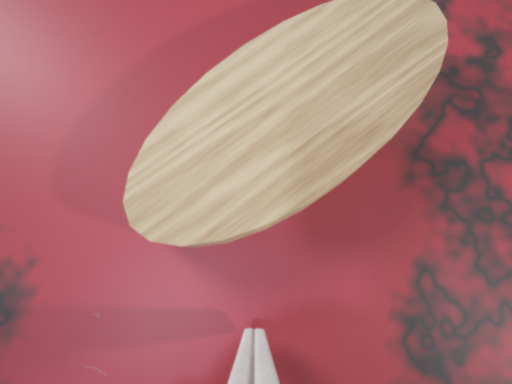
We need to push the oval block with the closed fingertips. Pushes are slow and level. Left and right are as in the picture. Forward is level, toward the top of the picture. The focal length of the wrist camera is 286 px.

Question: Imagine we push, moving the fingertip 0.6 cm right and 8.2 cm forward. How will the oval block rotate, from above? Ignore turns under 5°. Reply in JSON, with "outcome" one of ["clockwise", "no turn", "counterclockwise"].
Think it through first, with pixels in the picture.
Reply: The push goes from (254, 334) to (267, 123).
In the picture, it goes mostly up.
The center of mass is at (293, 116). Projected to the push's height, it's at (292, 120).
The push's line passes left of the center of mass.
Pushing up, left of the center of mass, turns it clockwise.
Answer: {"outcome": "clockwise"}

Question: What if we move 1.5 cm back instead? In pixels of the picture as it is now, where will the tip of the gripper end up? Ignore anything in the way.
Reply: (254, 380)

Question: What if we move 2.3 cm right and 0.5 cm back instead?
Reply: (320, 349)

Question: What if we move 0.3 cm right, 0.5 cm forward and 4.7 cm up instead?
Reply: (269, 373)
